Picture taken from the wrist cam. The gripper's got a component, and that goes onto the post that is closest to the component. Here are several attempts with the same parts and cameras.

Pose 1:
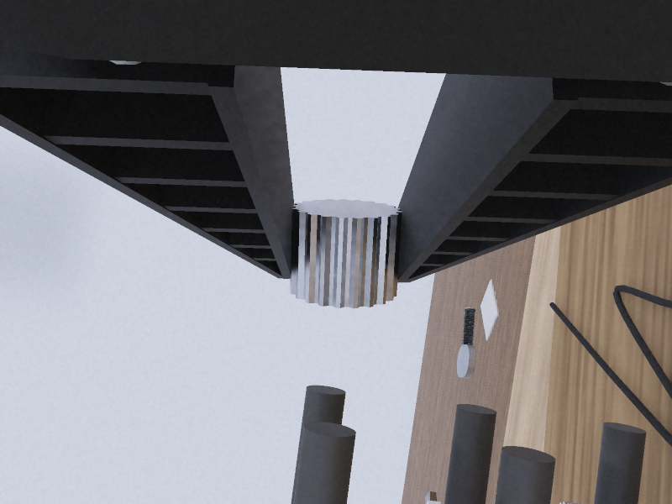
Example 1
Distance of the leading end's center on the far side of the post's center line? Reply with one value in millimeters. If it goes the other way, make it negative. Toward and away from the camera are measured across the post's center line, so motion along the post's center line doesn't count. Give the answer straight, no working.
3

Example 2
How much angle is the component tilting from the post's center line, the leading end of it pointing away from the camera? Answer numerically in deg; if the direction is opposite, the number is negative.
16

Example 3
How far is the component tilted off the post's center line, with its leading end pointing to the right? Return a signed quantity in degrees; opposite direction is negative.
5

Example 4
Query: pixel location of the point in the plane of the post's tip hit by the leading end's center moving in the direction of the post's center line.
[330, 387]

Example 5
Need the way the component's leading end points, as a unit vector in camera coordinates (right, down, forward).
[-0.04, 0.97, 0.24]

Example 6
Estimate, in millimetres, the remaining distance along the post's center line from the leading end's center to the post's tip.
21 mm

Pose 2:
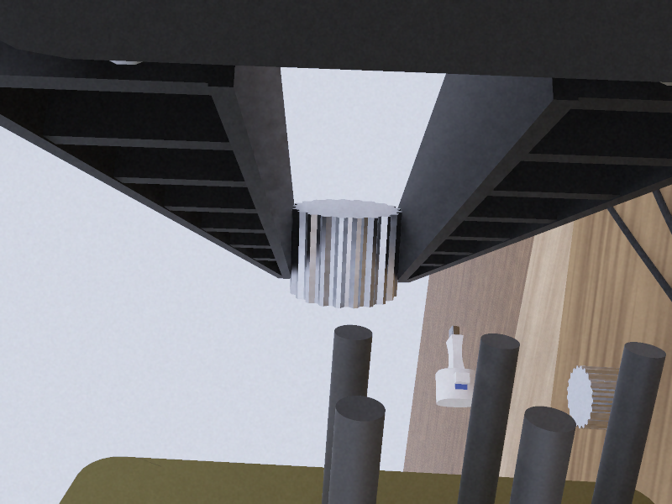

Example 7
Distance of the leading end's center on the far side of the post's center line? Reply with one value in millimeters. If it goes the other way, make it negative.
2

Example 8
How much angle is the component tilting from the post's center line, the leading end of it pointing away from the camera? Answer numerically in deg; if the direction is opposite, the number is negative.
-2

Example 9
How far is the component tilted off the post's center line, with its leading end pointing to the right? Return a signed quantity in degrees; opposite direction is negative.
2

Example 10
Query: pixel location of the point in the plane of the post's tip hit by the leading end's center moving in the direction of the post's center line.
[340, 328]

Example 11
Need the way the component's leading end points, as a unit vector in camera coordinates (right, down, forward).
[-0.04, 0.97, 0.24]

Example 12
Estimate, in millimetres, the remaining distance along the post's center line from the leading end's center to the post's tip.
9 mm

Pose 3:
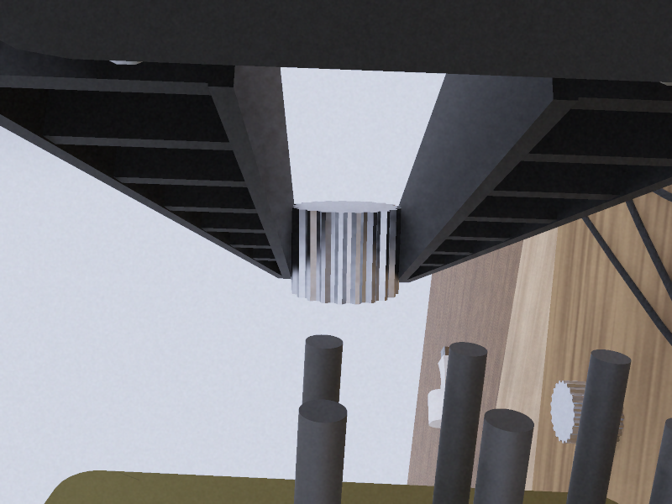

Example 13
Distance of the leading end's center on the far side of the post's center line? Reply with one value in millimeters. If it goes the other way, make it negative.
-1

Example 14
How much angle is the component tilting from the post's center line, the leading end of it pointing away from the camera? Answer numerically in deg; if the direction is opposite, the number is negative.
-3

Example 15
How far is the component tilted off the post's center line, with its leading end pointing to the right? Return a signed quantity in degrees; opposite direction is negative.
3

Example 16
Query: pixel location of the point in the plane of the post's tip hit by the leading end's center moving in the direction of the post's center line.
[341, 344]

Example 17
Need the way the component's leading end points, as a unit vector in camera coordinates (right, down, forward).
[-0.01, 0.98, 0.18]

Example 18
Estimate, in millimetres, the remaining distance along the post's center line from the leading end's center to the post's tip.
12 mm

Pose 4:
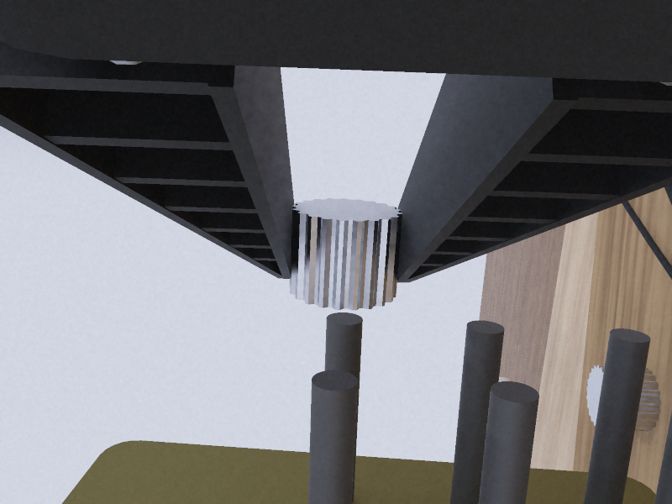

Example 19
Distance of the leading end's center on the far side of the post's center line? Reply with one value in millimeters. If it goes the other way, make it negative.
-7

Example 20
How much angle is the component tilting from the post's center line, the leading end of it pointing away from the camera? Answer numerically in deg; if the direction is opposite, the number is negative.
1

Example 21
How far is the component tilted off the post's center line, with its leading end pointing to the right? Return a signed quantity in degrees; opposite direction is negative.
-1

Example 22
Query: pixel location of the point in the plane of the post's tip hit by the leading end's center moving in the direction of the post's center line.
[341, 329]

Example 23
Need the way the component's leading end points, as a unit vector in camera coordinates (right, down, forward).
[-0.05, 0.96, 0.27]

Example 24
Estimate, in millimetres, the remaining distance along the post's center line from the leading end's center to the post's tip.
9 mm

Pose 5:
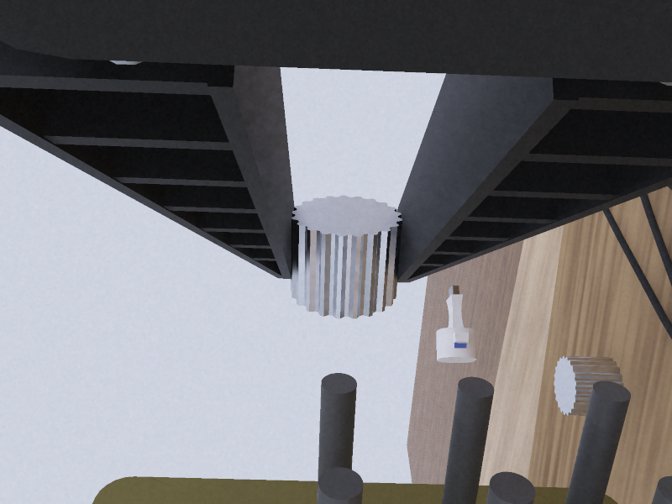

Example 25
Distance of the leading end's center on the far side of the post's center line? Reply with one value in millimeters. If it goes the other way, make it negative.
0

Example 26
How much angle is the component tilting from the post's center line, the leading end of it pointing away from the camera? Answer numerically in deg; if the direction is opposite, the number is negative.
2

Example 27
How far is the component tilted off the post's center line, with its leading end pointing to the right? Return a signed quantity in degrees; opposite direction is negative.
0

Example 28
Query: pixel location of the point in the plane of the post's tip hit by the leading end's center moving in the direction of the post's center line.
[339, 383]

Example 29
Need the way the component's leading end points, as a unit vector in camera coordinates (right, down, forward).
[-0.03, 0.91, 0.42]

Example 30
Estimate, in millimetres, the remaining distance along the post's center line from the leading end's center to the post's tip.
23 mm

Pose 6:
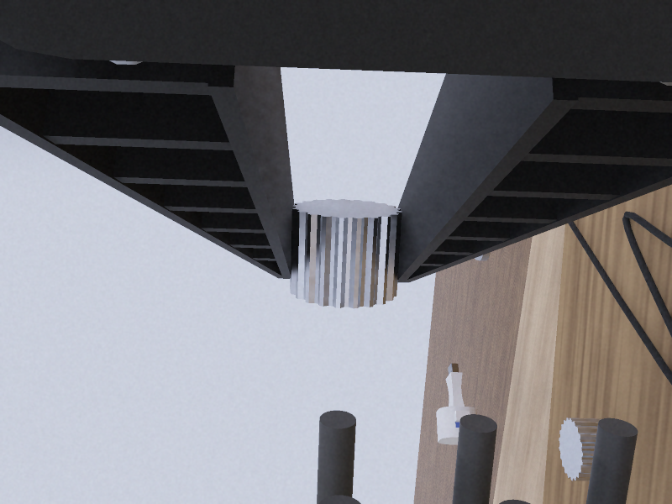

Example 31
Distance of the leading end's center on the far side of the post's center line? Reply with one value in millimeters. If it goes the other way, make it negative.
0

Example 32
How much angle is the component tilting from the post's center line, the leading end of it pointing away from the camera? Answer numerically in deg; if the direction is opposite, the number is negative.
0

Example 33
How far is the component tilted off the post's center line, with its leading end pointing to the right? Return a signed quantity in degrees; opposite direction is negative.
0

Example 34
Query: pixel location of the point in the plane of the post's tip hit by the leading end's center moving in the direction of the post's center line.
[337, 419]

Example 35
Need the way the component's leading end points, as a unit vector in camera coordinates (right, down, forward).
[-0.04, 0.97, 0.24]

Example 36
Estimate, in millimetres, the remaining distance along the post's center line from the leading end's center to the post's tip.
30 mm

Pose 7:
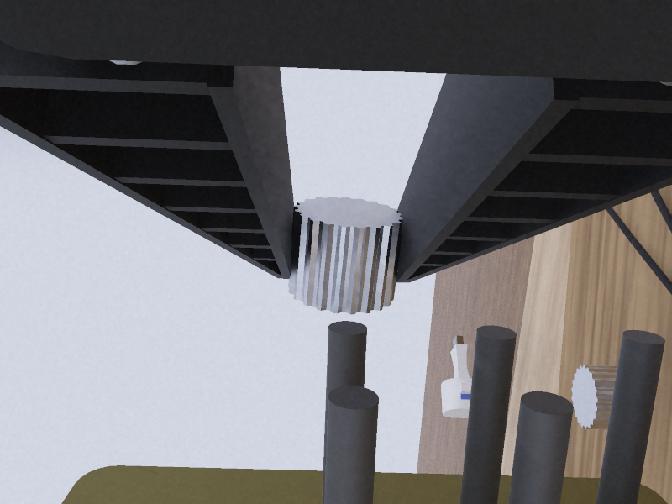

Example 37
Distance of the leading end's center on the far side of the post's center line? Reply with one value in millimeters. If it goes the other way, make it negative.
3

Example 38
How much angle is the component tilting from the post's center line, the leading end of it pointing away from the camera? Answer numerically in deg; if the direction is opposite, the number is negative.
5

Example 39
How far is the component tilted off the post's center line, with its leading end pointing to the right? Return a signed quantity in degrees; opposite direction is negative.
-3

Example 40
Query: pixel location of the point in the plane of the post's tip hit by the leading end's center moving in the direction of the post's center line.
[339, 322]

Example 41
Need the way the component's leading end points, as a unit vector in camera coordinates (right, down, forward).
[-0.09, 0.94, 0.33]

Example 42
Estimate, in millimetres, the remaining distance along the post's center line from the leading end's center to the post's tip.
7 mm

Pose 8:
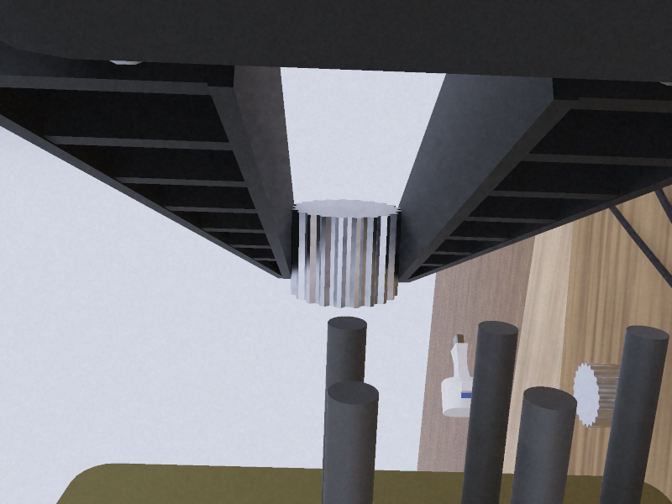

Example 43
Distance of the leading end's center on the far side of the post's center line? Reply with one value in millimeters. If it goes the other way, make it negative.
4

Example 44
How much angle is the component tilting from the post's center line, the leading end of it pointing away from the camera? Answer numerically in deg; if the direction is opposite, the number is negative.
0

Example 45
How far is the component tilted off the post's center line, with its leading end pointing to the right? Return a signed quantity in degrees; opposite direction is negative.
1

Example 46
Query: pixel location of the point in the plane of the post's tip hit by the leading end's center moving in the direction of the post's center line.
[342, 316]

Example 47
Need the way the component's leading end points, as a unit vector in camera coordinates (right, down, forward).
[-0.02, 0.97, 0.24]

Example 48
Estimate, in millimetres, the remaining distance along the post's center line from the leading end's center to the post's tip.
6 mm
